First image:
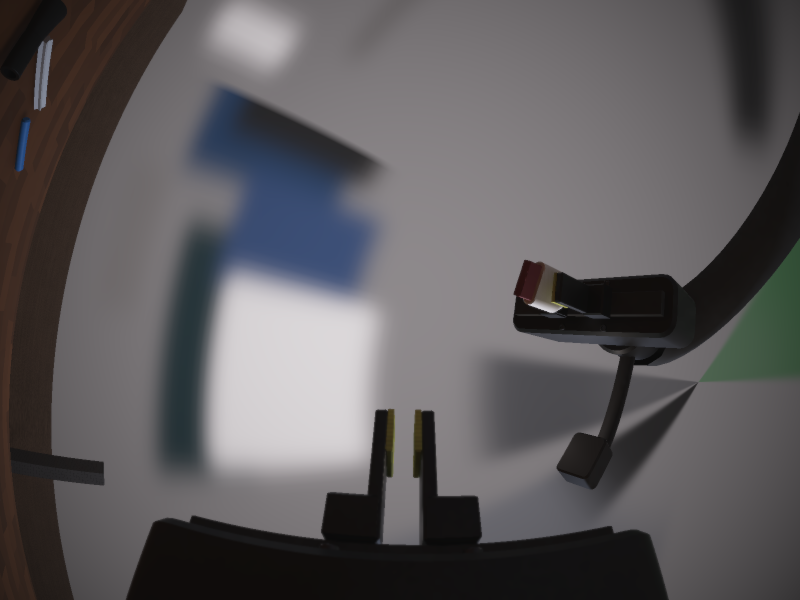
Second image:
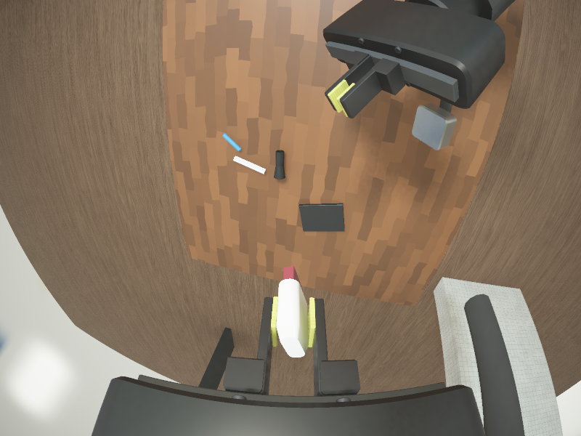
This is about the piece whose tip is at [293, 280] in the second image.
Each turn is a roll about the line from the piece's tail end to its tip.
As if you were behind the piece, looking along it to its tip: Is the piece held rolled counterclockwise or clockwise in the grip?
Counterclockwise

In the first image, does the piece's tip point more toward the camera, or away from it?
Toward

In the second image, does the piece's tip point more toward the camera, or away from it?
Away
